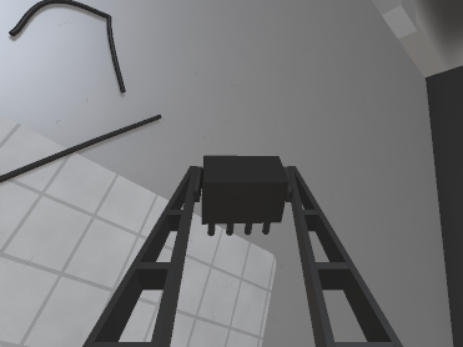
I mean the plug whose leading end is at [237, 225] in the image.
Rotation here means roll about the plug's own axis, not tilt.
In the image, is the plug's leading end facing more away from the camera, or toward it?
away

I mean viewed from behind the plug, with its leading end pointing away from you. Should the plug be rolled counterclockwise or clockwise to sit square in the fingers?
clockwise
